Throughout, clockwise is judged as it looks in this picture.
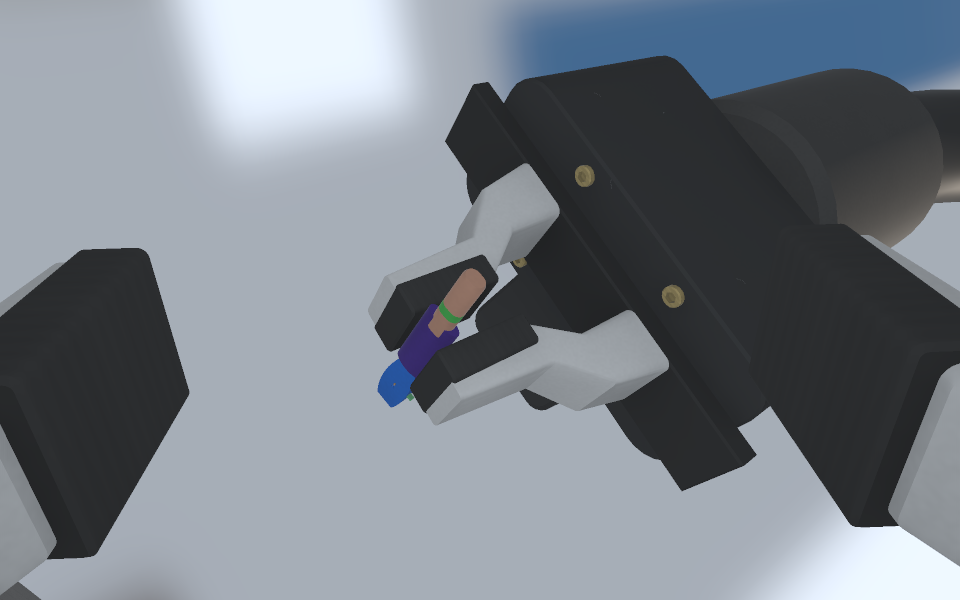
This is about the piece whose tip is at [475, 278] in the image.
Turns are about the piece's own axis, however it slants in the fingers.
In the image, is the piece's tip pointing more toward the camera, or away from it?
Toward
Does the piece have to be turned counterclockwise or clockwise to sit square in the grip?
Clockwise
